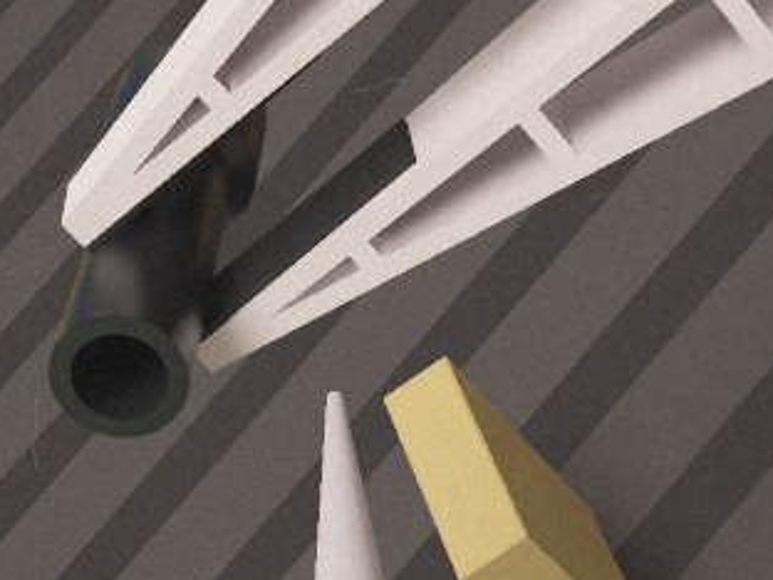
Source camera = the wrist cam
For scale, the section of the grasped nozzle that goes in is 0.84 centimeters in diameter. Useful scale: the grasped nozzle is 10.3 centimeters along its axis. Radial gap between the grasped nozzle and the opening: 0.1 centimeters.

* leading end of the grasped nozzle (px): (334, 398)
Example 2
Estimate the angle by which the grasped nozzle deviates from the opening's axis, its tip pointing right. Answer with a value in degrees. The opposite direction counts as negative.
-5
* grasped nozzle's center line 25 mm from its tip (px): (345, 531)
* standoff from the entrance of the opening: 4.1 mm
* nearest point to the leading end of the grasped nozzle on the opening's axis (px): (114, 396)
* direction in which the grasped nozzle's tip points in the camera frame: [-0.10, -0.55, 0.83]
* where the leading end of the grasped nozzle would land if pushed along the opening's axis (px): (336, 379)
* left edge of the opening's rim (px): (70, 368)
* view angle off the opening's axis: 31°
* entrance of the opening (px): (119, 377)
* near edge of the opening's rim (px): (125, 335)
